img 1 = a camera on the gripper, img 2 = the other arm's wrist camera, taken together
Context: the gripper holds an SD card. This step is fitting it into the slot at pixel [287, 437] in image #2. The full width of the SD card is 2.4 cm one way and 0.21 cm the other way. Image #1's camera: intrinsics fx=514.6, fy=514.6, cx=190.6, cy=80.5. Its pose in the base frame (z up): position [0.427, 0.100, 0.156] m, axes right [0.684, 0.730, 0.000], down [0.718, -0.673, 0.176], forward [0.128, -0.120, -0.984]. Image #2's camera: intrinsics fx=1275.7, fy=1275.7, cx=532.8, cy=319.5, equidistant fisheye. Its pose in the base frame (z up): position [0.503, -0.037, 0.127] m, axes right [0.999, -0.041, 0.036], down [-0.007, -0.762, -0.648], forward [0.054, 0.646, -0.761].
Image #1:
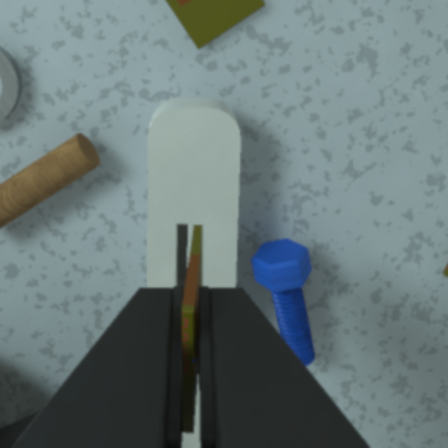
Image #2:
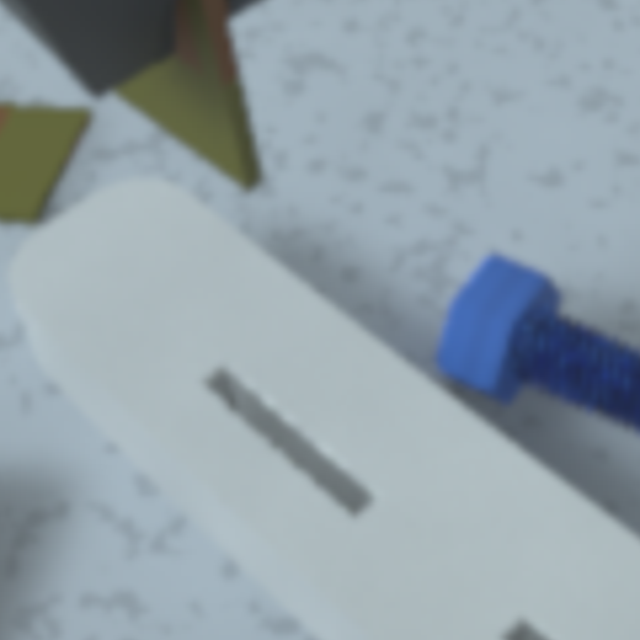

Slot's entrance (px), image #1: (182, 264)
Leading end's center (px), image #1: (198, 272)
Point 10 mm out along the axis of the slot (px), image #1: (181, 282)
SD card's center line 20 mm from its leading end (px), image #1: (192, 328)
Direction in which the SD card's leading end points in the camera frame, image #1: [0.07, -0.18, 0.98]
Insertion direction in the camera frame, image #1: [0.00, -0.18, 0.98]
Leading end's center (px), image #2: (179, 132)
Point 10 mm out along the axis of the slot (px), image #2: (276, 380)
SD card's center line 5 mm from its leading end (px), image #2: (168, 94)
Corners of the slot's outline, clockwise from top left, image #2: (204, 382), (225, 366), (378, 496), (356, 515)
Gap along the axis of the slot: 31.6 mm
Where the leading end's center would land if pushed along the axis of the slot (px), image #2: (224, 338)
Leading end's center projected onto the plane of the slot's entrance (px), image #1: (196, 214)
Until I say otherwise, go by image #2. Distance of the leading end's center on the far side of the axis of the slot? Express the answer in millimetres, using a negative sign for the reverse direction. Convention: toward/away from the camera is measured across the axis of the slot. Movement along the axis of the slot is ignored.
15.8
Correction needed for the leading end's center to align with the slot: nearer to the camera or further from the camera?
Nearer
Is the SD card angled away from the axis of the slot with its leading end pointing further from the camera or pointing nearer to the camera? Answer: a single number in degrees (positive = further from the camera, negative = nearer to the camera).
2
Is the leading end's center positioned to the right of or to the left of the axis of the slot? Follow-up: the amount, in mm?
Left, 4.6 mm
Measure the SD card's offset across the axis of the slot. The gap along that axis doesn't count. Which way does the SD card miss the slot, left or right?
left
